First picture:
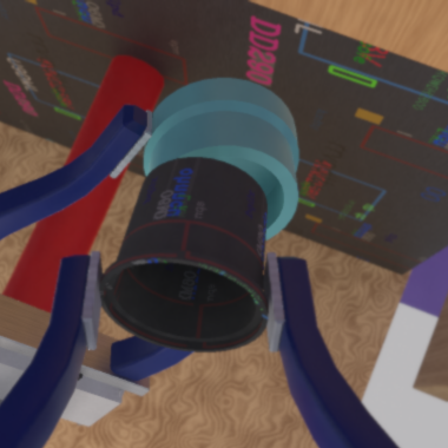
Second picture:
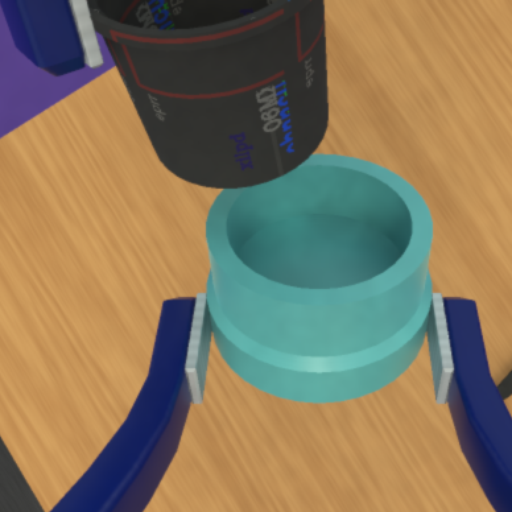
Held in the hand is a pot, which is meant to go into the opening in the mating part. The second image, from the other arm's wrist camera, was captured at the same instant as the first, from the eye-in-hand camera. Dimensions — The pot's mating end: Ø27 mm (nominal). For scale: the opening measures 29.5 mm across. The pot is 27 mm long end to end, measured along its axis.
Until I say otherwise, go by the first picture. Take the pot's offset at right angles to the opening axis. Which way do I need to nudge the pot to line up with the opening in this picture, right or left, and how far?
Right, 4.2 mm
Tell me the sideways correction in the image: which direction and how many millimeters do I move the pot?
Right, 4.2 mm
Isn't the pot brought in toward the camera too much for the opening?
Yes
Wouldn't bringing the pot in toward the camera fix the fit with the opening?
No
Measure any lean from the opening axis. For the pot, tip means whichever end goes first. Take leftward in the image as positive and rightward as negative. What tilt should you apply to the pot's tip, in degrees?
9°
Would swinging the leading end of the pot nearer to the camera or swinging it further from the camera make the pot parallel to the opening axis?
further
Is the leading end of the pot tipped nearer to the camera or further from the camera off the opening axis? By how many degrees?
3° nearer
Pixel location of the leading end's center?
(203, 203)
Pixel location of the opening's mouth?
(222, 203)
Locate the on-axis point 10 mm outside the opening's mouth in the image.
(223, 235)
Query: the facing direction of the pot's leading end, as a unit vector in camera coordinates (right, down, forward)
[0.18, -0.83, 0.53]
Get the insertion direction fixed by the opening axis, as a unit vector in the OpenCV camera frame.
[0.03, -0.81, 0.59]
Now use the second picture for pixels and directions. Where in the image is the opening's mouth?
(319, 222)
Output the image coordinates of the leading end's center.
(240, 122)
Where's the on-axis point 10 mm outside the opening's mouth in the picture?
(319, 170)
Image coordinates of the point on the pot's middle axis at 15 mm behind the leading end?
(219, 36)
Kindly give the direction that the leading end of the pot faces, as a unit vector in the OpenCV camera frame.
[0.09, 0.53, 0.84]
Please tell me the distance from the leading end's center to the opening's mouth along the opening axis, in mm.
13.0
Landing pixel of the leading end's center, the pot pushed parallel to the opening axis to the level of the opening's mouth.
(246, 190)
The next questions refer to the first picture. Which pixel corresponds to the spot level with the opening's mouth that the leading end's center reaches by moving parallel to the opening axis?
(202, 161)
